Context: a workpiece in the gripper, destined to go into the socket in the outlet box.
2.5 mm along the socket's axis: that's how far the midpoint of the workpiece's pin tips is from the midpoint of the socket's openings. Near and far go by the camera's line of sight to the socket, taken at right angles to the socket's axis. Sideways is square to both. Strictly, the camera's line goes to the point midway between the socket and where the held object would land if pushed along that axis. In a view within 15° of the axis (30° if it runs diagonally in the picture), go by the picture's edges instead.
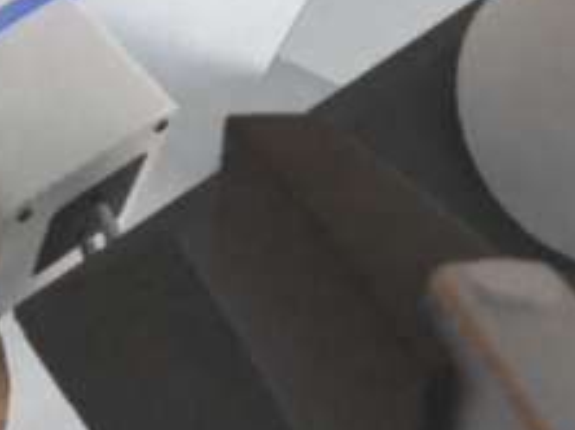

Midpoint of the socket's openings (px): (87, 217)
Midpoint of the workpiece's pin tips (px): (92, 224)
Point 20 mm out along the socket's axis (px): (139, 275)
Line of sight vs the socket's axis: 75.2°
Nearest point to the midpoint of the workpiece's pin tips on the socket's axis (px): (93, 224)
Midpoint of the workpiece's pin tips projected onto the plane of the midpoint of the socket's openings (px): (85, 217)
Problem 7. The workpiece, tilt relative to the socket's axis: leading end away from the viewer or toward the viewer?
Away
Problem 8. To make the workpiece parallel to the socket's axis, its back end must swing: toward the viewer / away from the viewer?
Away
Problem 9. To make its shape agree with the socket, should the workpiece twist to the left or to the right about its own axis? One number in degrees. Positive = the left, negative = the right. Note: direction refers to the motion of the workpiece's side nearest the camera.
0.0
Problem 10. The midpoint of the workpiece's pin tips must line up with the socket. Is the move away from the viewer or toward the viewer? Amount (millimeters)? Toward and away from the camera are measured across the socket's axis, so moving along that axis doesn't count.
Unclear from this view: somewhere between 3 mm toward and 8 mm away. I'd look again from closer, or from another side.
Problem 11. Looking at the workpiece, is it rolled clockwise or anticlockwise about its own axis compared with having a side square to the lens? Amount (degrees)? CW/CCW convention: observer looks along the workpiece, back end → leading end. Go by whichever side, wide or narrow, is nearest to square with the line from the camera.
21.3° clockwise
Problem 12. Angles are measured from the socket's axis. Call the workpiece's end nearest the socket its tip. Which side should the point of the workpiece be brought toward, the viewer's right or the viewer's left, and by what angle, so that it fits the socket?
The viewer's left, 15.0°
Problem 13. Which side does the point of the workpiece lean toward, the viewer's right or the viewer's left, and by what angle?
The viewer's right, 15.0°
